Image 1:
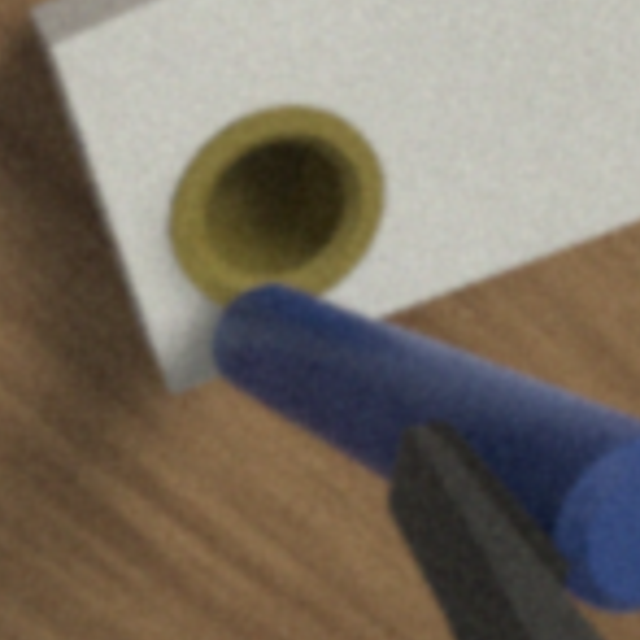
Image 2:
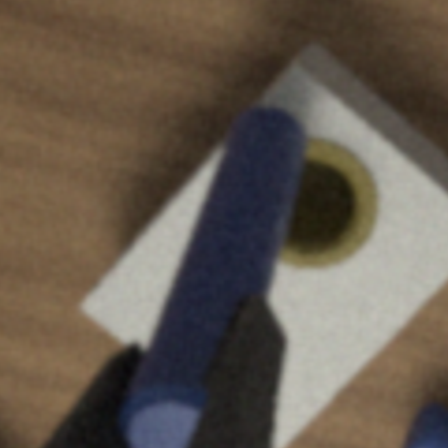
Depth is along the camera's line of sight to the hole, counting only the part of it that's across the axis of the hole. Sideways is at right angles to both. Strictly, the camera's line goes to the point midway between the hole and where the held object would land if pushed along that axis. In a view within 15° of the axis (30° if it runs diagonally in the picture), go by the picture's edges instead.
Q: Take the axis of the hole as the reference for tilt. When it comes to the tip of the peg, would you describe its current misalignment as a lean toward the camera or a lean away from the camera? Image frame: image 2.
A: Toward
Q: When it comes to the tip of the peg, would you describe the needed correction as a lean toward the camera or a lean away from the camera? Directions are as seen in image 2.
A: Away
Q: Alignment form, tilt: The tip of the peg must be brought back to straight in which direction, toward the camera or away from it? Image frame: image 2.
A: The tip must be brought back 13° away from the camera.
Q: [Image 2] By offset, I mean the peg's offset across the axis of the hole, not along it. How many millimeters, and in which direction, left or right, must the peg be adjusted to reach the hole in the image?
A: 13.0 mm, right
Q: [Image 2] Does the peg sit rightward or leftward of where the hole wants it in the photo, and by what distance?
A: Leftward, 13.0 mm
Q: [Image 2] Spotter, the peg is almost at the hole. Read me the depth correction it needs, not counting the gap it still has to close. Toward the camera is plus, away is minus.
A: -10.7 mm
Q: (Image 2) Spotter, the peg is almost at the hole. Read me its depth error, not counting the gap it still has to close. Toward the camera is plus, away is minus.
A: +10.7 mm
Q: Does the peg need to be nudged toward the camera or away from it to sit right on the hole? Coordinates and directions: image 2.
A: Away from it
